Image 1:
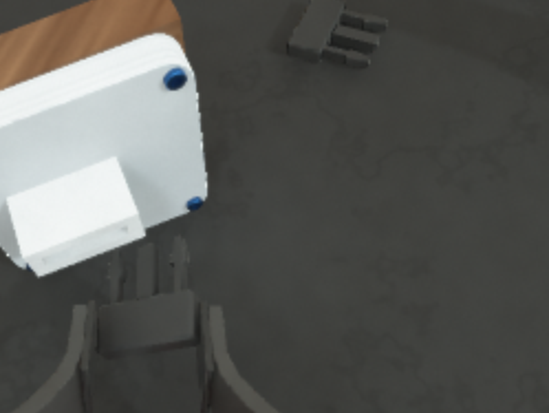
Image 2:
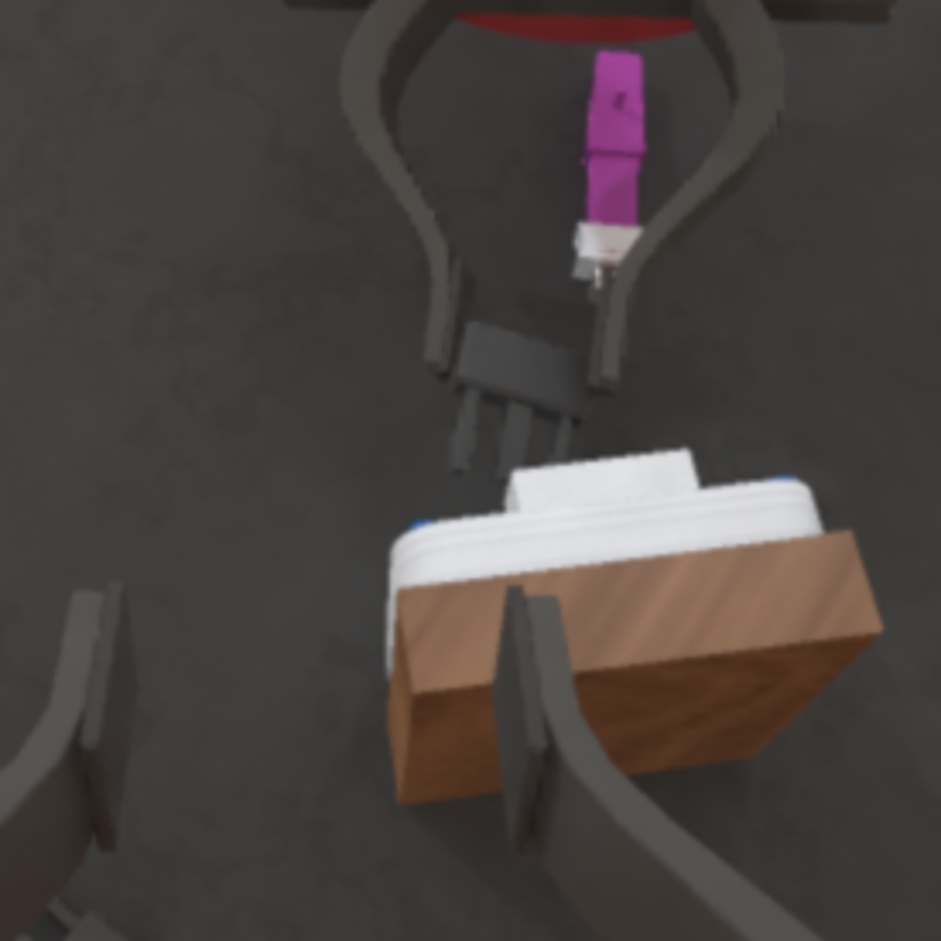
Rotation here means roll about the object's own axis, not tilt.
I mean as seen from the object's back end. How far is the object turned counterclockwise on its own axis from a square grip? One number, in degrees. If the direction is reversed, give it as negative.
+25
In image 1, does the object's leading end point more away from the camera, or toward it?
Away
